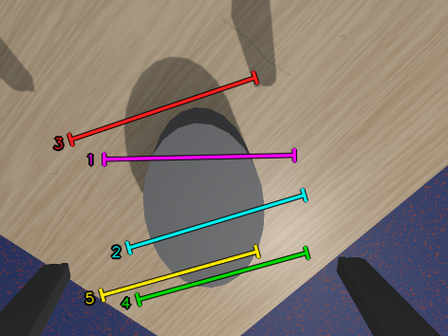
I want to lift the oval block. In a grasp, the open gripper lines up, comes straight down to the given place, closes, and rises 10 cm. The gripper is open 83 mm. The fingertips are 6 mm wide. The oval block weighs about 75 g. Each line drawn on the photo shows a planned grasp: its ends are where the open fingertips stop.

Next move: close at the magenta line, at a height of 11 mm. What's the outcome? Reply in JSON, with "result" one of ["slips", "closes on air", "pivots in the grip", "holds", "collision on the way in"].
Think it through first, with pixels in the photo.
Open fingertips: (104, 159) and (294, 155)
Way in: clear.
The fingers overlap it by 18 mm from their tips.
Width at the pads: 43 mm
Once gripped, the pads press on it about 15° from head-on.
Weight: about 75 g
Center of mass: (203, 197), 18 mm horizontally from the middle of where it's gripped
The pads can hold that.
Answer: {"result": "holds"}
